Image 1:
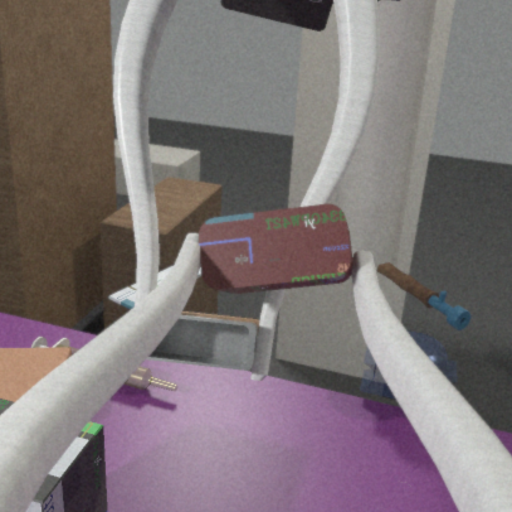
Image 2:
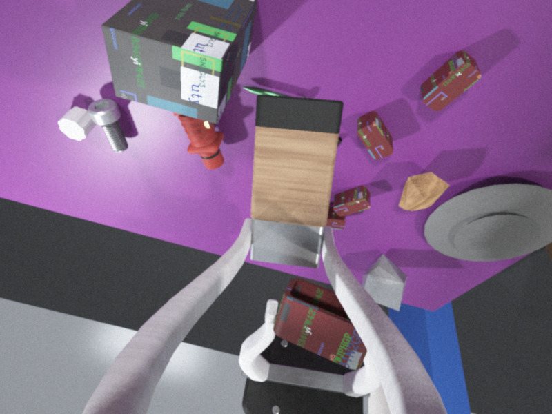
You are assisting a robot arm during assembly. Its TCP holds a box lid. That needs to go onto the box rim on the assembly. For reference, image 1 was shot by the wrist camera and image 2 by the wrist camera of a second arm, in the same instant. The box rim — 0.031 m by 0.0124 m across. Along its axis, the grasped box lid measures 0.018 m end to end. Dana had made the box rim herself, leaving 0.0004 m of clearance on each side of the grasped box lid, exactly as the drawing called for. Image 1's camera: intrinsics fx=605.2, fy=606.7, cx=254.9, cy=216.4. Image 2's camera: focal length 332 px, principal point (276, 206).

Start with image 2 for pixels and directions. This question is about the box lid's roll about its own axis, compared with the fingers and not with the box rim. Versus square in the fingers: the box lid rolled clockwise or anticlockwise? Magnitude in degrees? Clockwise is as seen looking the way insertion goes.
anticlockwise, 11°

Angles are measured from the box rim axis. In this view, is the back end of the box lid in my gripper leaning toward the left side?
Yes

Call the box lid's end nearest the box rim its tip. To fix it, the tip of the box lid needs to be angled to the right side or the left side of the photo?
It needs to be angled to the left side.

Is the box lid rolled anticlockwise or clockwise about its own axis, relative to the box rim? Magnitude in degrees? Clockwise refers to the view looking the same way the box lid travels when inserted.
anticlockwise, 11°

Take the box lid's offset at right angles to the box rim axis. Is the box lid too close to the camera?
Yes.
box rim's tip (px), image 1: (197, 341)
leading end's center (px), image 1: (283, 256)
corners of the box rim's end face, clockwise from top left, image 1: (143, 311), (256, 324), (252, 371), (137, 358)
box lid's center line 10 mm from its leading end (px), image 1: (277, 251)
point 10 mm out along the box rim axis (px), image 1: (192, 343)
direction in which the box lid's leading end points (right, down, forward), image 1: [0.20, 0.19, 0.96]
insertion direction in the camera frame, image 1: [0.03, 0.16, 0.99]
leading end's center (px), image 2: (331, 302)
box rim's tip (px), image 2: (285, 257)
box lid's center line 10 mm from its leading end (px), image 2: (323, 323)
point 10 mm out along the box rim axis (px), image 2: (283, 276)
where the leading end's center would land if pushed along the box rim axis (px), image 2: (332, 295)
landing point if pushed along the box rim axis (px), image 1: (283, 257)

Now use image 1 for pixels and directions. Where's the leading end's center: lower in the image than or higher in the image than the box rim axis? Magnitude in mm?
higher, 22.6 mm

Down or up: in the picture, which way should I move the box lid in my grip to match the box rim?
down

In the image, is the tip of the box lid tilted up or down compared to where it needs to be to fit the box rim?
down

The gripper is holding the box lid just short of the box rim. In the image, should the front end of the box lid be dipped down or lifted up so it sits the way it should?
up
